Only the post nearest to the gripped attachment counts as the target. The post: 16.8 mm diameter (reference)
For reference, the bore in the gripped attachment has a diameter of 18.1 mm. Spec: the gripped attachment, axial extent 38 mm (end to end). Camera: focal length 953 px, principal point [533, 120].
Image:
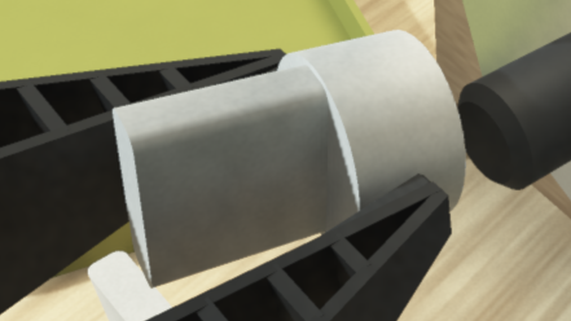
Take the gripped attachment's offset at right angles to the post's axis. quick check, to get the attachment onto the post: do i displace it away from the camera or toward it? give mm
toward the camera, 2.4 mm

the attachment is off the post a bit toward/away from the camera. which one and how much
away, 2.4 mm

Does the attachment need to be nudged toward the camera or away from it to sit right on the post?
Toward it

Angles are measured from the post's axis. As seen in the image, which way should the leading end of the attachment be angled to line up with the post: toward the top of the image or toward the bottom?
top

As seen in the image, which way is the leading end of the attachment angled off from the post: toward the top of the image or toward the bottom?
bottom

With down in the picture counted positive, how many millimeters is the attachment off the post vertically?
-6.8 mm

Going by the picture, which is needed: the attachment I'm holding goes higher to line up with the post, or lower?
lower
